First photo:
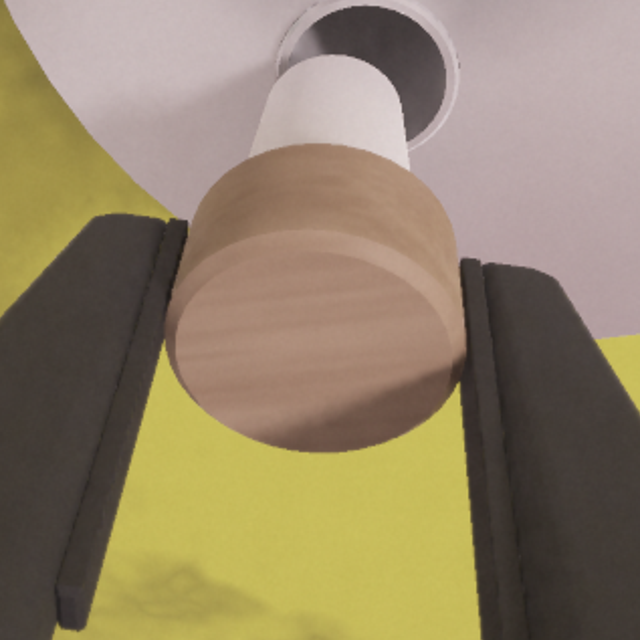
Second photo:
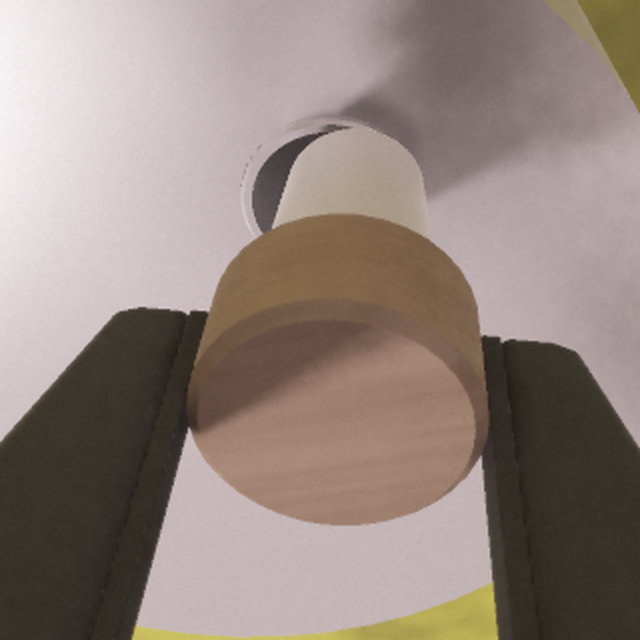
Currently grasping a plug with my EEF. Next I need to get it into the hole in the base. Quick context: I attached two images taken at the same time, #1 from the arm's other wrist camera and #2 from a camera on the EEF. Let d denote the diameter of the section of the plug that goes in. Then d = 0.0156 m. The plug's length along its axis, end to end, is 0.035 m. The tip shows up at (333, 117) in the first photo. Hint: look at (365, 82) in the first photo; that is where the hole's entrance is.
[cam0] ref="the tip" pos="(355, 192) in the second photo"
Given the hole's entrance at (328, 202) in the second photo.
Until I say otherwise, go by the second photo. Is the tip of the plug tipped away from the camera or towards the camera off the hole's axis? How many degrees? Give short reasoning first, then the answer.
If it were straight, the plug would be seen about 30° from end-on
It's seen about 29° from end-on
Its tail end leans 30 - 29 = 1° towards the camera, so its tip points away from the camera
Answer: away, 1 degree
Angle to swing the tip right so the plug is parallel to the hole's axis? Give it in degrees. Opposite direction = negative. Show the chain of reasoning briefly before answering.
Tip at (355, 192)
30 mm back along its center line: (338, 383)
If it were straight, that would be at (358, 392)
The difference has a component of 20.1 px left
At about 13.21 px/mm, that's 20.1 / 13.21 = 1.5 mm
Its tail end leans asin(1.5 / 30) = 3° that way, so its tip points right
Answer: -3
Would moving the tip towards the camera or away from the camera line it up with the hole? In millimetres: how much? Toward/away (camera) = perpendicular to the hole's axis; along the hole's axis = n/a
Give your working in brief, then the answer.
The second photo: tip at (355, 192), hole at (328, 202)
The first photo: tip at (333, 117), hole at (365, 82)
Let g be the gap along the axis, d the offset away from the second photo's camera, and s the offset to the right in the second photo
s ≈ 2.8 mm
In the second photo it looks -1.1 mm out along the axis: 0.51 g + 0.86 d - 0.02 s = -1.1
In the first photo it looks 3.9 mm out along the axis: 0.43 g - 0.9 d + 0.04 s = 3.9
Solving: g = 2.8 mm, d = -2.9 mm
Answer: away, 2.9 mm
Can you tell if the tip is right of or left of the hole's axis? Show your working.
Tip at (355, 192), hole at (328, 202)
Gap along the axis ≈ 2.8 mm
Pushed straight in, it lands at (355, 178)
Its miss has a component of 26.7 px right
Scale that way ≈ 9.6 px/mm
Offset = 26.7 / 9.6 = 2.8 mm
Answer: right
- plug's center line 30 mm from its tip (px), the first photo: (315, 312)
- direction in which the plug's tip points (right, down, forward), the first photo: [0.11, -0.60, 0.79]
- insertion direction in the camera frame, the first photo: [0.16, -0.58, 0.80]
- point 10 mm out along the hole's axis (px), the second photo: (326, 255)
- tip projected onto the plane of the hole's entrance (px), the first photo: (335, 105)
